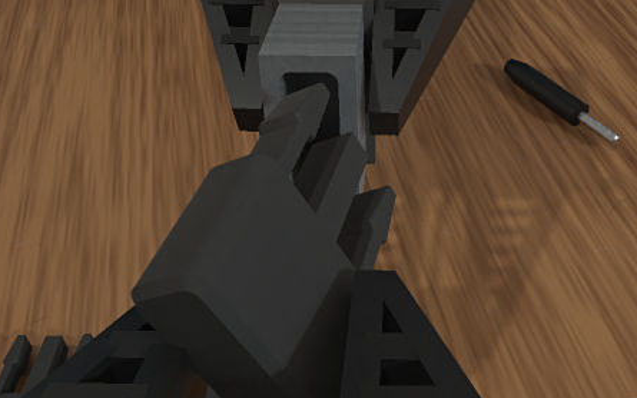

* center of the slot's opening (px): (312, 148)
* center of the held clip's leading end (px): (341, 148)
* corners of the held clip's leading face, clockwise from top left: (282, 97), (322, 81), (397, 196), (358, 207)
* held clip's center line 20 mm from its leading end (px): (293, 258)
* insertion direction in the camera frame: [0.01, -0.51, 0.86]
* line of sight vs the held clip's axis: 41.0°
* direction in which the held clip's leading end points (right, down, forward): [0.20, -0.58, 0.79]
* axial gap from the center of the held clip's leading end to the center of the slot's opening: 4.0 mm
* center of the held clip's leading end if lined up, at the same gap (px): (309, 164)
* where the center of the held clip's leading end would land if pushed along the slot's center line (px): (343, 132)
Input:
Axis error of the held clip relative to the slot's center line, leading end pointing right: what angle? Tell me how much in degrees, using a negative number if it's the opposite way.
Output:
9.9
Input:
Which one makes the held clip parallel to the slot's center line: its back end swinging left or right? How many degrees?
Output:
9.9° right
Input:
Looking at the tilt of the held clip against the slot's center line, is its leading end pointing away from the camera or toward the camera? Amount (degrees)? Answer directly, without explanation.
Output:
7.8° toward
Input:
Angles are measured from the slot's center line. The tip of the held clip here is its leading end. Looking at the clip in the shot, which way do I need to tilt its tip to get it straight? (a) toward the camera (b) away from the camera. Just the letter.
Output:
b
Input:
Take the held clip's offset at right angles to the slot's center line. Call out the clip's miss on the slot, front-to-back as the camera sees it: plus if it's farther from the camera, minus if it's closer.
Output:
-3.3 mm
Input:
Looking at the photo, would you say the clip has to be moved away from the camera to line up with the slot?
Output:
Yes
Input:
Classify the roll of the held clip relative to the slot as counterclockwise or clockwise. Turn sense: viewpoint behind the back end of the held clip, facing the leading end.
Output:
counterclockwise
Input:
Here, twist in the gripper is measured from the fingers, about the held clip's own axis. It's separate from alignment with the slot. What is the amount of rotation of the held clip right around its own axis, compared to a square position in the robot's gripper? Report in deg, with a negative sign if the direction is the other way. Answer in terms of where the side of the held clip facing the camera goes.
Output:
-28.7
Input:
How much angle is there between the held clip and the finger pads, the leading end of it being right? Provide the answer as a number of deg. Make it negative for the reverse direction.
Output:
11.2
